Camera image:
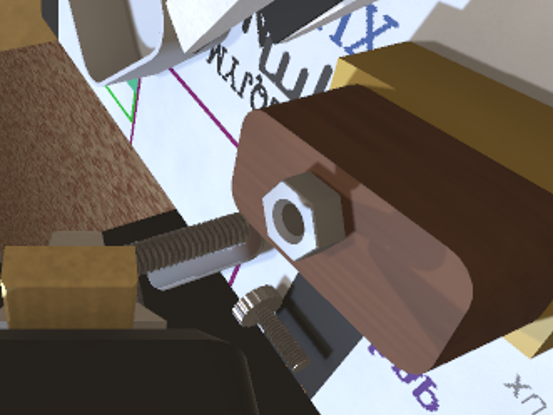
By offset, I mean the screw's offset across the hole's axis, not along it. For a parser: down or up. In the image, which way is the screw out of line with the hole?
up
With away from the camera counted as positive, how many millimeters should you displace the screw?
3 mm
